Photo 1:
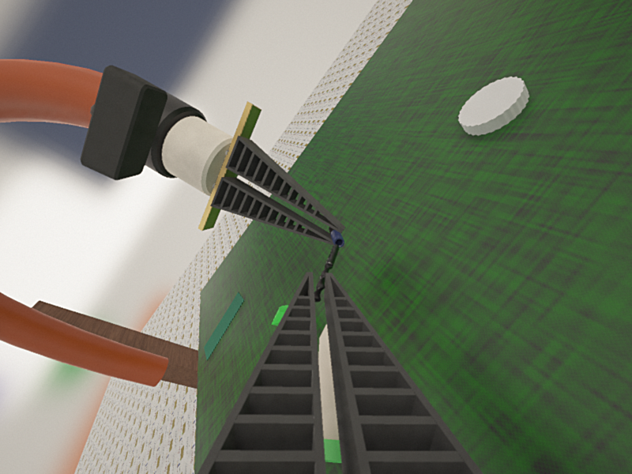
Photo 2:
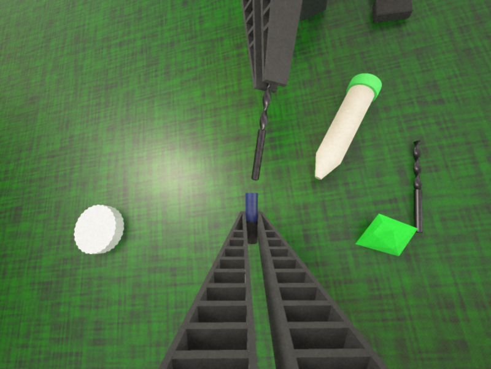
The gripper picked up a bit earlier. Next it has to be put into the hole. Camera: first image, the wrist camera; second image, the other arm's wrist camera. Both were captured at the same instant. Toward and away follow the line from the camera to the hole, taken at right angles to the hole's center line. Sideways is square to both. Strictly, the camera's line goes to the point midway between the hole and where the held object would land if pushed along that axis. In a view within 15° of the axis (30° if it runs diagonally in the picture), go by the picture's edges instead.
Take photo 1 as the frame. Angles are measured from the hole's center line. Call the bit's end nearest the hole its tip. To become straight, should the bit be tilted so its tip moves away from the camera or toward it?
It should be tilted so its tip moves toward the camera.
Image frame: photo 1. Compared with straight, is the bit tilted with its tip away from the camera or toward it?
It's tilted with its tip away from the camera.
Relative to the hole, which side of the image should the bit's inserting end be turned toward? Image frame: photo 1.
Left
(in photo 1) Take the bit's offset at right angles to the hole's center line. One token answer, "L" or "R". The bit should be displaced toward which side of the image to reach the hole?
R
